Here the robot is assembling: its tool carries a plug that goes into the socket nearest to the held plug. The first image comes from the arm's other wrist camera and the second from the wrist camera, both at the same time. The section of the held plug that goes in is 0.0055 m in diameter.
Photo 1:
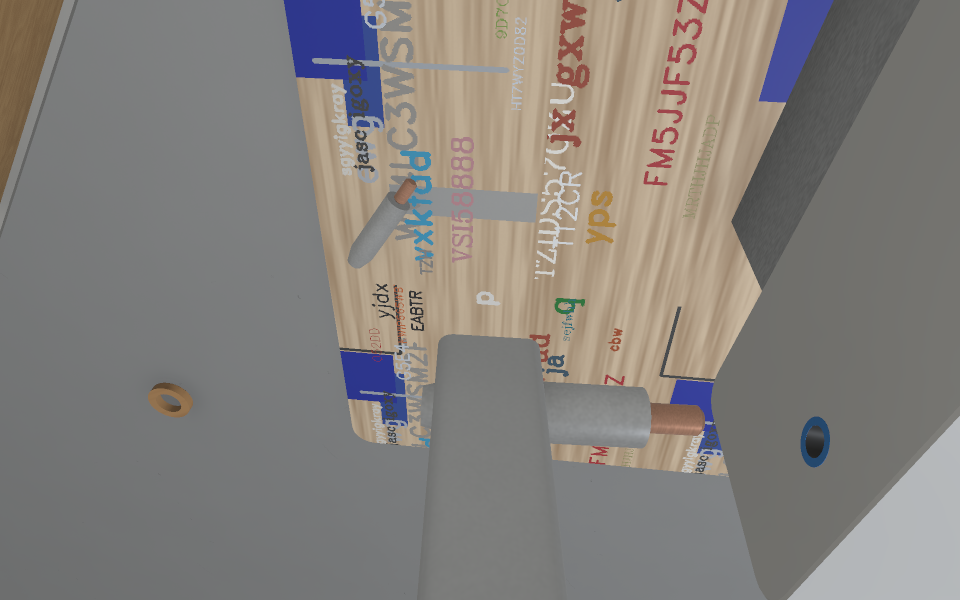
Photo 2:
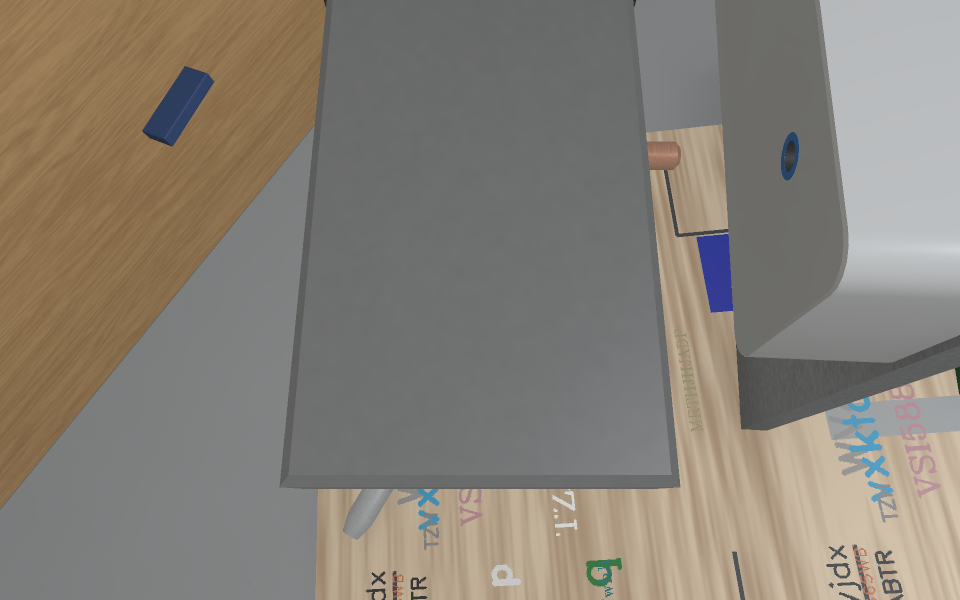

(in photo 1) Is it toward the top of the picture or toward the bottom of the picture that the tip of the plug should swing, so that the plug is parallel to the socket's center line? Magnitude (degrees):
7.0 deg down
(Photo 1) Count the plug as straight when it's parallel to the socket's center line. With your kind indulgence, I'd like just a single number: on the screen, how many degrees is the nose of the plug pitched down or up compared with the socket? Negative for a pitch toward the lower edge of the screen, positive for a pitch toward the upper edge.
+7.0°
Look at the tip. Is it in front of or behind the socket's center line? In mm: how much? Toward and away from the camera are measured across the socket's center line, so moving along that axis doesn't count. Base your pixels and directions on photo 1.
0.0 mm
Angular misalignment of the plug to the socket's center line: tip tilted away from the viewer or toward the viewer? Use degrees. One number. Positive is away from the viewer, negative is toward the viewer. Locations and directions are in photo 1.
1.4
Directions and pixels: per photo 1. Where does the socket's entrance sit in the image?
(814, 441)
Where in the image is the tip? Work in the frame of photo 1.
(700, 420)
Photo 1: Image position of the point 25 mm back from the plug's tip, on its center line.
(564, 413)
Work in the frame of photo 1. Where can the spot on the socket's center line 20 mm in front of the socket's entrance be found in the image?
(707, 421)
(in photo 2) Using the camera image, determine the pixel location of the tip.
(677, 155)
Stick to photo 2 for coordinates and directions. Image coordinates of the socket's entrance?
(789, 156)
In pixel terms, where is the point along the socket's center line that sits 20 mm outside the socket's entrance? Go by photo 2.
(684, 155)
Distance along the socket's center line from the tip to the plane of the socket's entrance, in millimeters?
21.2 mm
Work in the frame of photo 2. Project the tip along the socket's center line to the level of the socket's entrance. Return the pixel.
(789, 156)
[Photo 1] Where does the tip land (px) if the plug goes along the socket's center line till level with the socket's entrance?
(814, 441)
